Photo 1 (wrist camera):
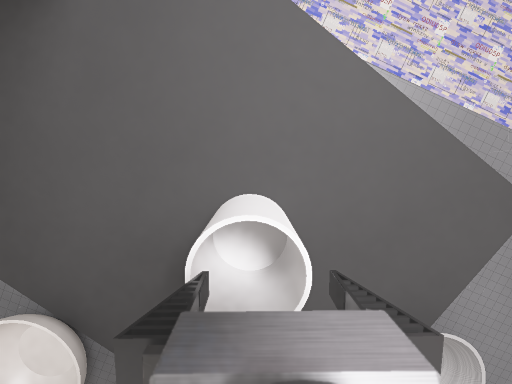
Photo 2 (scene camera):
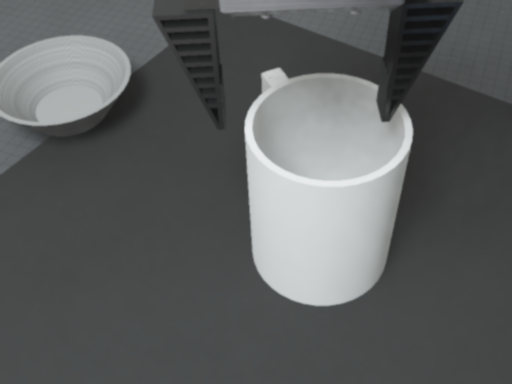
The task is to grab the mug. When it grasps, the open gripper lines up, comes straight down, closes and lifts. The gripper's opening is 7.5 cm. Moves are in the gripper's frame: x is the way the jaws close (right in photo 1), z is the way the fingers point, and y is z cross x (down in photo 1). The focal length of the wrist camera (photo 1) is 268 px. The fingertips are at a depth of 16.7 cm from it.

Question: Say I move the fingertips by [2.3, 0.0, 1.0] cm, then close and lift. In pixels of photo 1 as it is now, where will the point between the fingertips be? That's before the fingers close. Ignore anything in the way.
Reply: [302, 275]

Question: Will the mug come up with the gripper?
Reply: Yes
